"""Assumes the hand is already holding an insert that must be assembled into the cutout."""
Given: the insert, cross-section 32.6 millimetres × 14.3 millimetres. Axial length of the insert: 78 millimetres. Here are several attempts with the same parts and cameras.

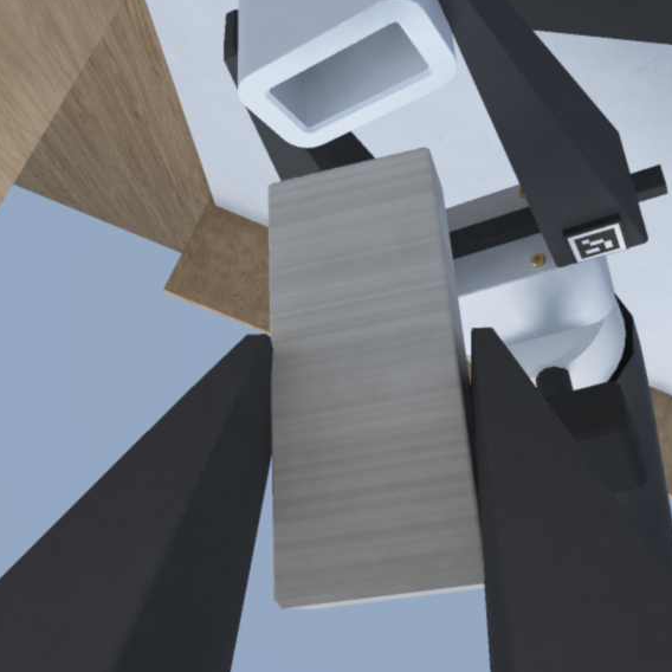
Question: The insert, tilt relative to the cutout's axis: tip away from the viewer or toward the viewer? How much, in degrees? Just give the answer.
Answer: 0°

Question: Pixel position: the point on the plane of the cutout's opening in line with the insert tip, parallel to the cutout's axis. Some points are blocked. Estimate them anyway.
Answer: (348, 82)

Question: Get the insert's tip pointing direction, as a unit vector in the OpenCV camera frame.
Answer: [-0.10, -0.91, 0.40]

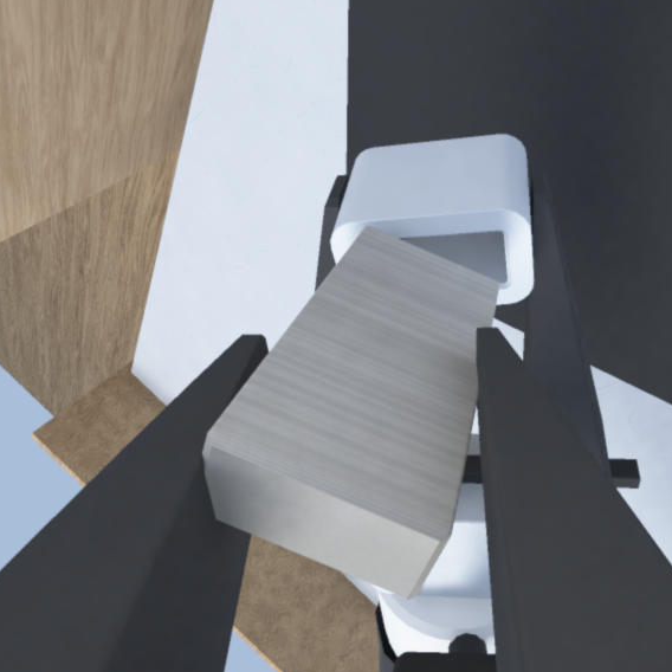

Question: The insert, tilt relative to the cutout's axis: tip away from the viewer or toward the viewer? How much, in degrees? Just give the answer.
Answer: Away, 14°

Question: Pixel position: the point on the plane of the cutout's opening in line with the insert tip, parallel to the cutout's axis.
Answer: (424, 267)

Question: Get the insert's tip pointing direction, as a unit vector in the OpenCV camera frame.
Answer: [0.18, -0.48, 0.86]

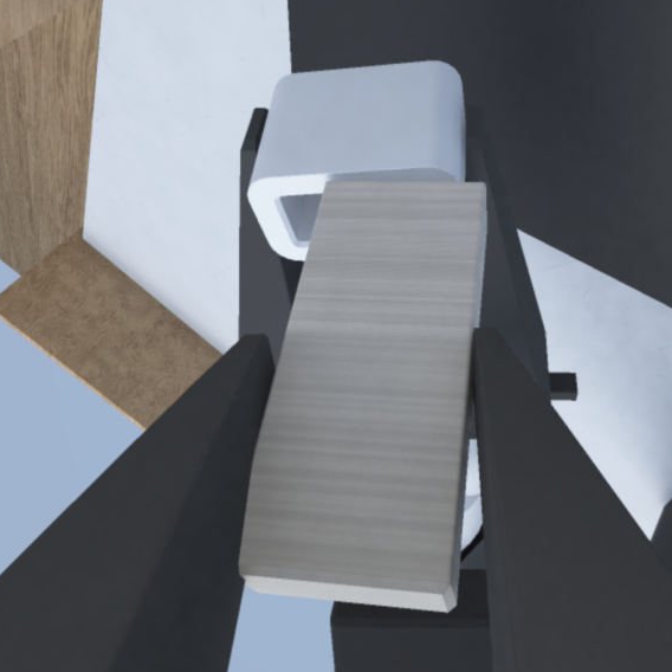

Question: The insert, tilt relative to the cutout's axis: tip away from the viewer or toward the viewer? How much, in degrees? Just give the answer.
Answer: Toward, 1°

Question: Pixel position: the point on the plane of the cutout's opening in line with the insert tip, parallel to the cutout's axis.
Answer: (408, 198)

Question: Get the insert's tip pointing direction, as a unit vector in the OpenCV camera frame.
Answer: [0.11, -0.84, 0.53]

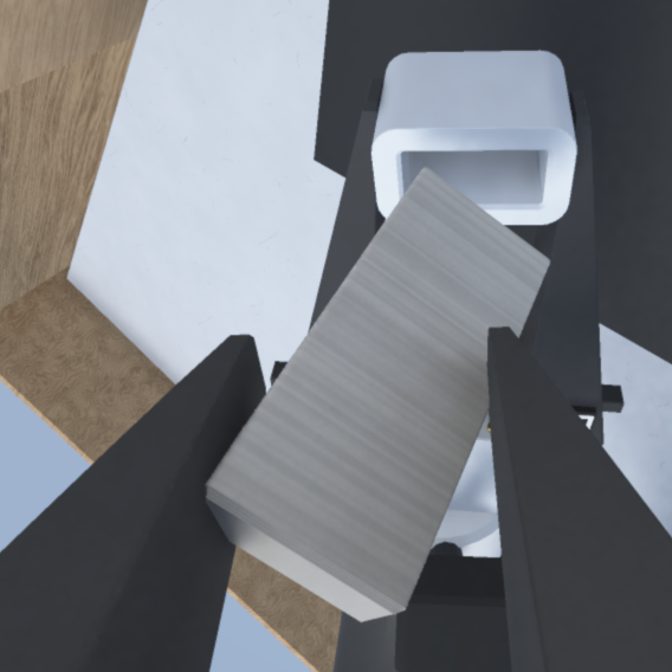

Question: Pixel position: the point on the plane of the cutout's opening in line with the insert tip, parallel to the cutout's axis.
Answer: (473, 180)

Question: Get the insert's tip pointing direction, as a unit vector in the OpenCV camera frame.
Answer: [0.38, -0.70, 0.60]

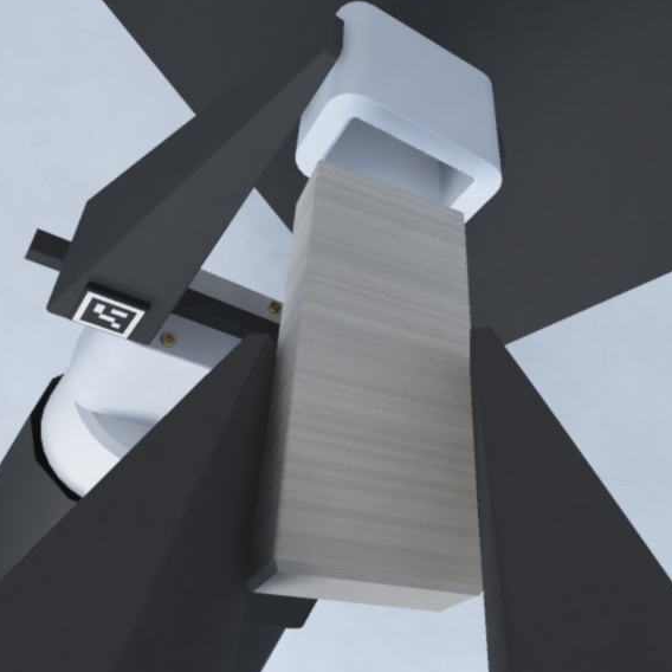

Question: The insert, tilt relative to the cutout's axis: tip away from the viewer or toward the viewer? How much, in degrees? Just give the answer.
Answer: 0°

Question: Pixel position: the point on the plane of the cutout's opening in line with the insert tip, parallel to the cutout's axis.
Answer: (383, 152)

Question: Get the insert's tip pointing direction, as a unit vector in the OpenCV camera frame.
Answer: [-0.01, -0.83, 0.56]

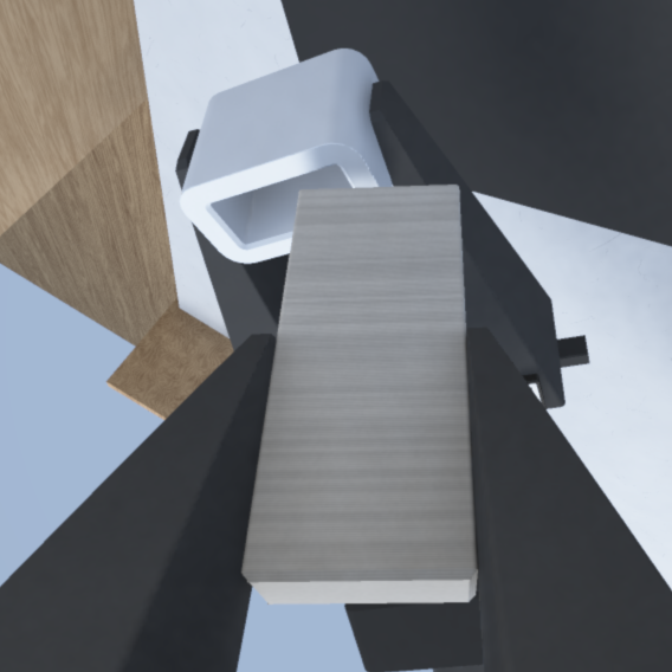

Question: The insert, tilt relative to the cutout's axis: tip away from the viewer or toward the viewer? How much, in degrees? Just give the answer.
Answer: 0°

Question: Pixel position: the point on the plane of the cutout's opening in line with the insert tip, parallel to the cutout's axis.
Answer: (383, 181)

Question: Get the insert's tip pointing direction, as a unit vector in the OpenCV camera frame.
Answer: [0.00, -0.82, 0.58]

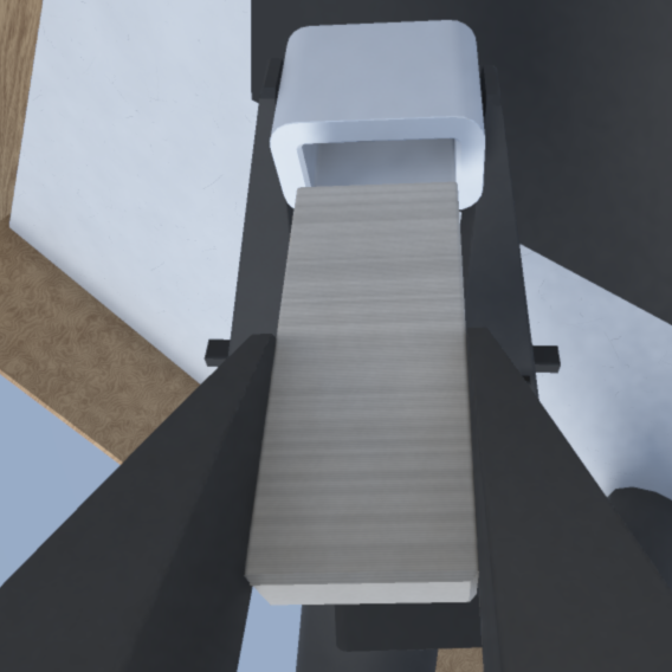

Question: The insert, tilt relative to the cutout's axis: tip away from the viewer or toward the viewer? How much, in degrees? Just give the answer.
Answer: 0°

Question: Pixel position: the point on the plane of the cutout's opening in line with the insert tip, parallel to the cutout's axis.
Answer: (381, 170)

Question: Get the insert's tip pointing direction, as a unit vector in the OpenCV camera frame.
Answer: [-0.01, -0.83, 0.56]

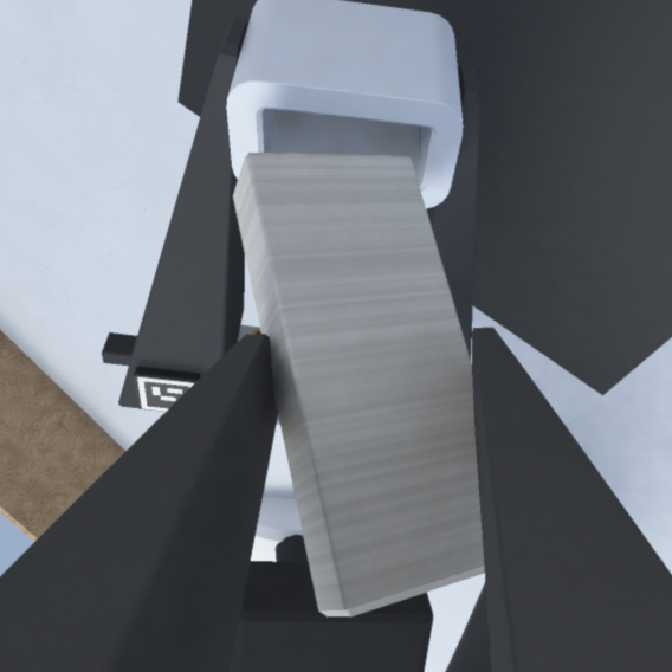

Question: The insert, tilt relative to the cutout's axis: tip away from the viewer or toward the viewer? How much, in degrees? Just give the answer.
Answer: Toward, 19°

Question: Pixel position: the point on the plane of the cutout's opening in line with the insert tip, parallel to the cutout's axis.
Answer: (324, 149)

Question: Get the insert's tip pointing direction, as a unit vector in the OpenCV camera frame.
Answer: [-0.26, -0.93, 0.27]
